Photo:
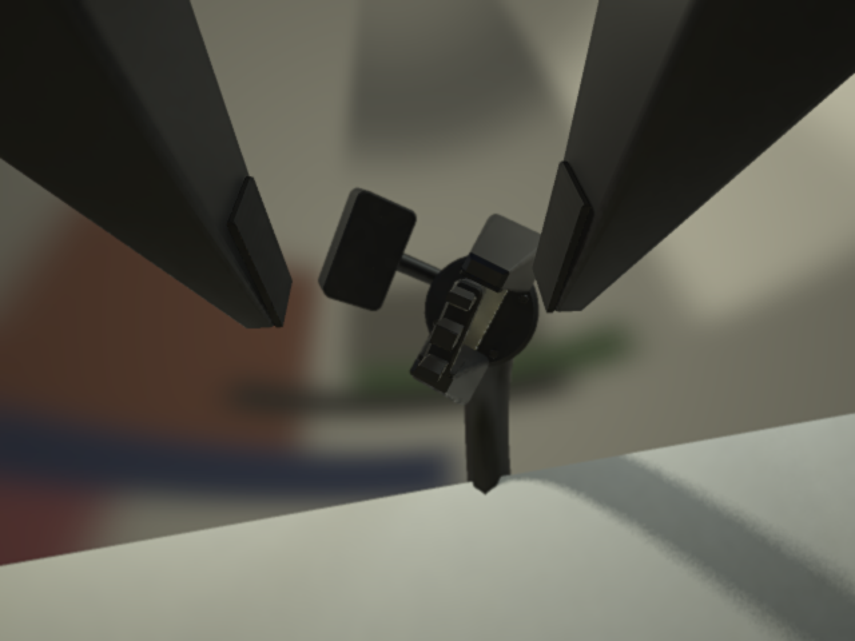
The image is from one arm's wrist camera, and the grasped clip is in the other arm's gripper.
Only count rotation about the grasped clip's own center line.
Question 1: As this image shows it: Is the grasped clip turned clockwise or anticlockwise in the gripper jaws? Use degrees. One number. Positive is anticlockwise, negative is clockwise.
4.1
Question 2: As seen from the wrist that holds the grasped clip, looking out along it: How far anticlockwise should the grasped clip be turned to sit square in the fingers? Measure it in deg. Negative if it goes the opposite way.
4.1
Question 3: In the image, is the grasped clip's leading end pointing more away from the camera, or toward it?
toward
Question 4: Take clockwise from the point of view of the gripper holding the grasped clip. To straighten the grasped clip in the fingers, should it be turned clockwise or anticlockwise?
anticlockwise
